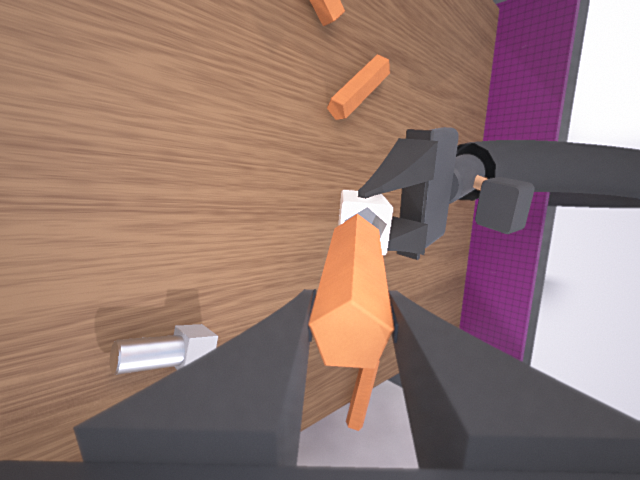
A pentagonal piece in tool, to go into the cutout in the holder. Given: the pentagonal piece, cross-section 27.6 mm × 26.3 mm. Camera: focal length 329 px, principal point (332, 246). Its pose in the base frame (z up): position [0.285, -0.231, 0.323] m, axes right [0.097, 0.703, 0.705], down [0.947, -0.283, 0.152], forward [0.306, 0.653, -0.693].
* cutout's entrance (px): (364, 229)
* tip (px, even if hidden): (356, 235)
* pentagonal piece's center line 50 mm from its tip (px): (354, 268)

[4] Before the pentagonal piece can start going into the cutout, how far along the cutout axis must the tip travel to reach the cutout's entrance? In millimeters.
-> Unclear from this far: about 0 to 23 mm. A closer look would help.
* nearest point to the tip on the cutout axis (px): (367, 236)
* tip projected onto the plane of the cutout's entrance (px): (355, 228)

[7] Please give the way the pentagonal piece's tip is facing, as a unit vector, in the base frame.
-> [-0.04, 0.77, -0.64]

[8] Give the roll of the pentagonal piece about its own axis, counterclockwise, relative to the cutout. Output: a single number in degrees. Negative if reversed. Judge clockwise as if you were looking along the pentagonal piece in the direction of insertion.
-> 4

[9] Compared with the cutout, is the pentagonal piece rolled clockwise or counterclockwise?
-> counterclockwise

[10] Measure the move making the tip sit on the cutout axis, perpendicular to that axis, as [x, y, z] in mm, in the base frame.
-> [1.0, 4.6, 4.7]

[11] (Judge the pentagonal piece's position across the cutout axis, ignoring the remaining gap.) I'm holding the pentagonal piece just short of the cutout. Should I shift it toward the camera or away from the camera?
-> I should shift it away from the camera.

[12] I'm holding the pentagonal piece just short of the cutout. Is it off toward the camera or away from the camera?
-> It's off toward the camera.

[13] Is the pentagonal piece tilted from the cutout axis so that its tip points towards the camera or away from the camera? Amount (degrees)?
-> towards, 2°

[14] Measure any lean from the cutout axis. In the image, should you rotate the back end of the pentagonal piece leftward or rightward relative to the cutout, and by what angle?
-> Rightward, 5°

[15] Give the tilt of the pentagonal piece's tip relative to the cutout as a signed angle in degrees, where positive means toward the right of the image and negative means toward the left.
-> +5°
